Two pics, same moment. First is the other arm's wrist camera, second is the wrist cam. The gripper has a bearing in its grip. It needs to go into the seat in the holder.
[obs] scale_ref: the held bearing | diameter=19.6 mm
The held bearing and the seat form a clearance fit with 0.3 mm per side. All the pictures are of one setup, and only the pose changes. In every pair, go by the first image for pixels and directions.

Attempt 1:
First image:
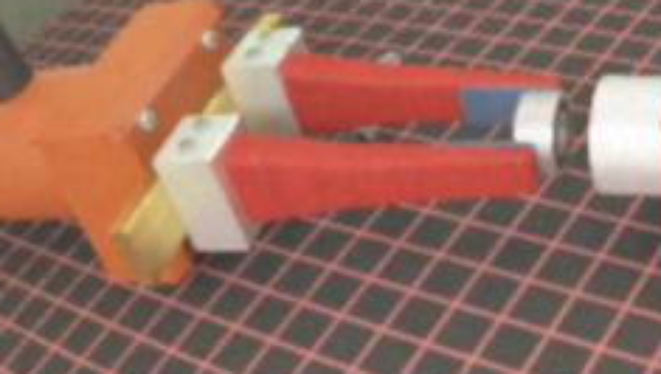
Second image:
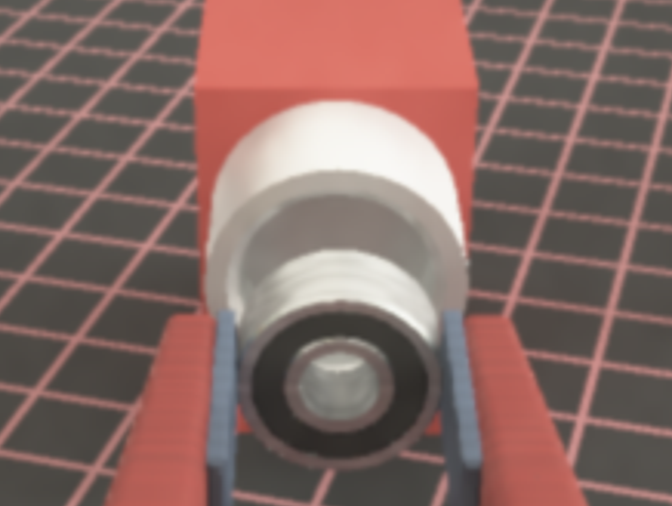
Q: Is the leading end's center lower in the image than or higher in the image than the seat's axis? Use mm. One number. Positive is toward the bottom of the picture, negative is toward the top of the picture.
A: 0

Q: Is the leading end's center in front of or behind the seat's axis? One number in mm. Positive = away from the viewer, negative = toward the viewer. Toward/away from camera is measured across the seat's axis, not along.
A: 0
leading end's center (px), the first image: (562, 133)
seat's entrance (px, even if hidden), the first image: (604, 134)
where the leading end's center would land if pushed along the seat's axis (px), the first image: (604, 134)

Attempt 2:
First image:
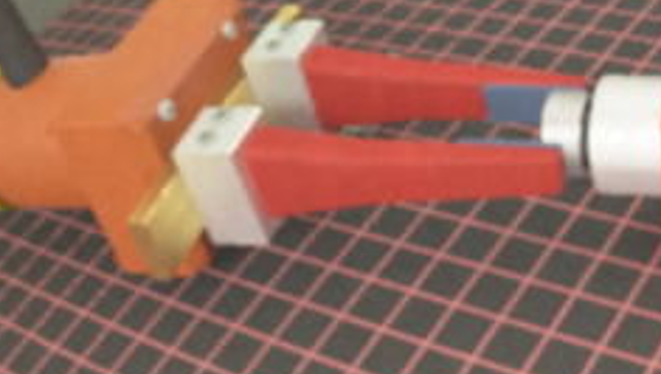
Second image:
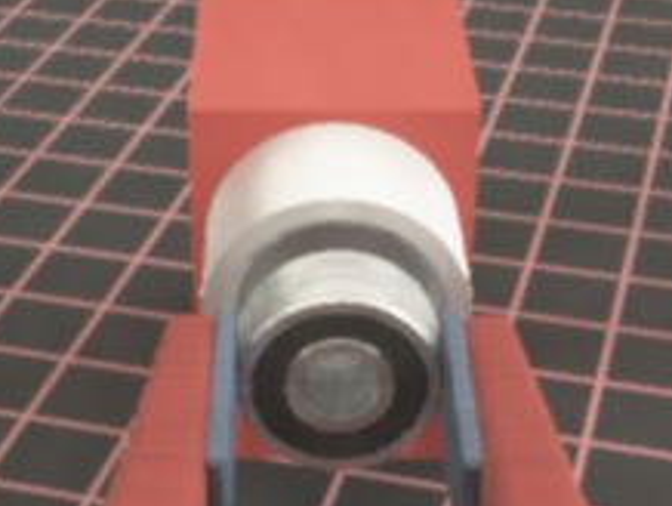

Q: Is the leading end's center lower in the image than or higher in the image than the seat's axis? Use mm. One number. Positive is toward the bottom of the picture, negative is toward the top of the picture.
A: 0

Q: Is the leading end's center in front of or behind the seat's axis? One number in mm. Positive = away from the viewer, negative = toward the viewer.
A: 0
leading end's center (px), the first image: (588, 134)
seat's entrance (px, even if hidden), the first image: (604, 134)
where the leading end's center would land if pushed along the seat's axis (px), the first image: (604, 134)

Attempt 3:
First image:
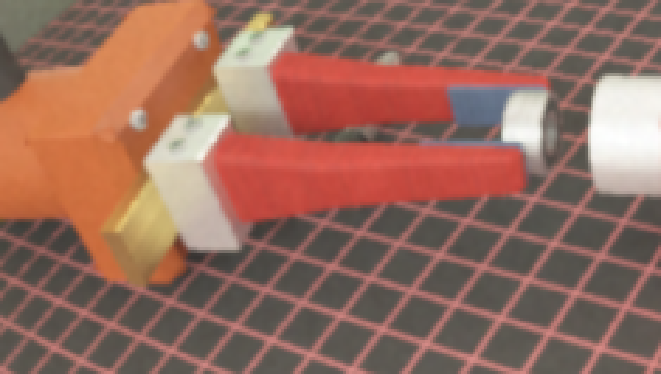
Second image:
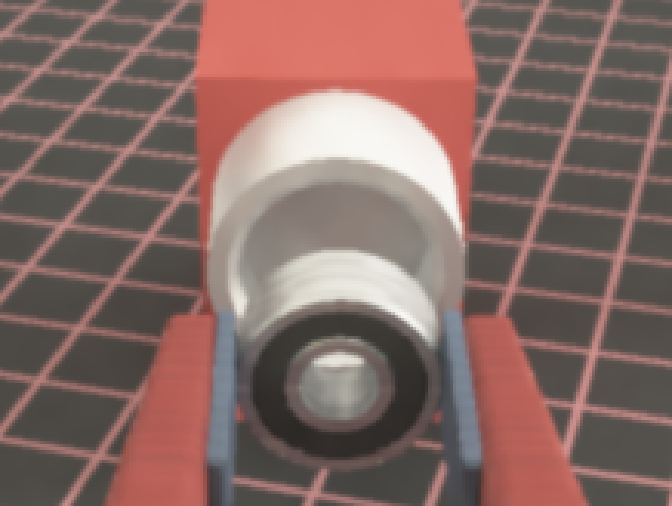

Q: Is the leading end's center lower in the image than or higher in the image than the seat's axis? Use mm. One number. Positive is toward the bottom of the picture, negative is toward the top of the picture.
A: 0

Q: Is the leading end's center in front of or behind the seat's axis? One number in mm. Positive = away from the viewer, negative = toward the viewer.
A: 0
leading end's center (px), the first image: (551, 133)
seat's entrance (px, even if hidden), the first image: (604, 134)
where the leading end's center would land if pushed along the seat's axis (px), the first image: (604, 134)

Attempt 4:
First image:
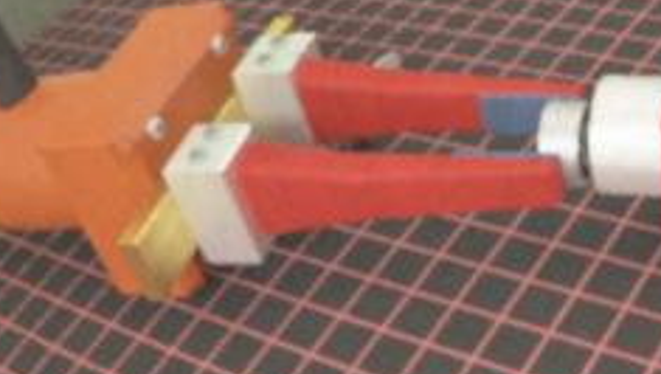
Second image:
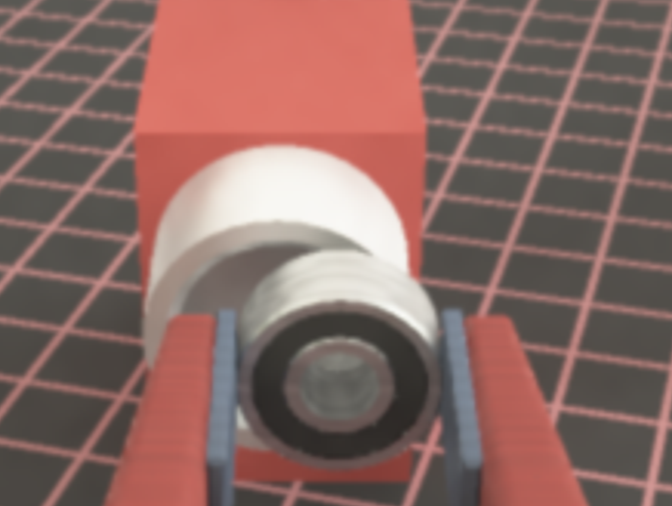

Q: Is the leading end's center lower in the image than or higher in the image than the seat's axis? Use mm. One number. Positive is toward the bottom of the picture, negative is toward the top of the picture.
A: 2

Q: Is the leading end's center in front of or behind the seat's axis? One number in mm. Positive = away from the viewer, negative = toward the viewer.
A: -6
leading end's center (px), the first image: (587, 144)
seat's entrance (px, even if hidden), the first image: (604, 134)
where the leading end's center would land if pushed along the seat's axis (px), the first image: (598, 144)
